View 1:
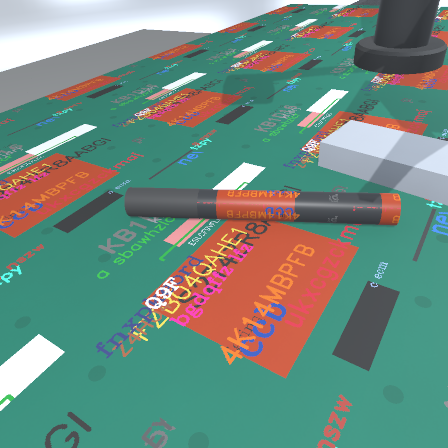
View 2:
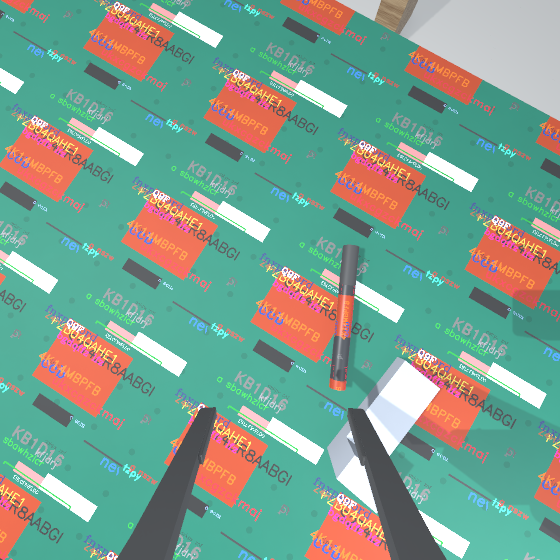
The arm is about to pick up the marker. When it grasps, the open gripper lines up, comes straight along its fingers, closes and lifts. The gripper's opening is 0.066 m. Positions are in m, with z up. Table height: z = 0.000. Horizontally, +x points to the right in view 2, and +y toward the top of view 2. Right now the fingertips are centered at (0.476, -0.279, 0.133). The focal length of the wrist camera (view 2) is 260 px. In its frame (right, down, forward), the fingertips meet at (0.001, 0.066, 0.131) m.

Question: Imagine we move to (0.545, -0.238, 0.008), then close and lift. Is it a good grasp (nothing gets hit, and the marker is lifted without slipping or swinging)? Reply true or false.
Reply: true

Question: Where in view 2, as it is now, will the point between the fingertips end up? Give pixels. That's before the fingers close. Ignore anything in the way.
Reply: (351, 315)
